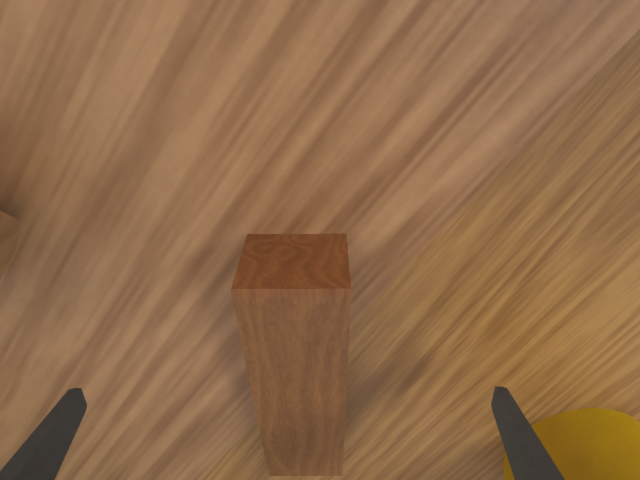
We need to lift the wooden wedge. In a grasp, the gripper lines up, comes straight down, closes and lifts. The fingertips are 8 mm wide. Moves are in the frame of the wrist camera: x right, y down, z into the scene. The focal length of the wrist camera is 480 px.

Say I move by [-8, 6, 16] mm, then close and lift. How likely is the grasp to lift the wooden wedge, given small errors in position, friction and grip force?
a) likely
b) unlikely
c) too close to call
c
